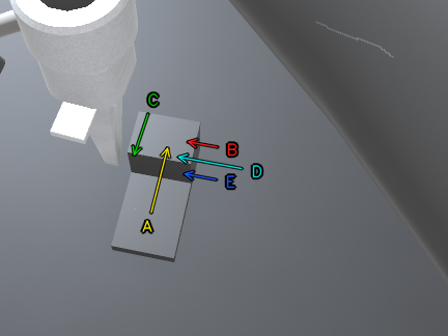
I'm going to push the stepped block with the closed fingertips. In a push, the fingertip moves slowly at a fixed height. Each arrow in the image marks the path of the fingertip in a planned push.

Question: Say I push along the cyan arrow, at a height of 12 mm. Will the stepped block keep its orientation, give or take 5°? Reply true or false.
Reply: false
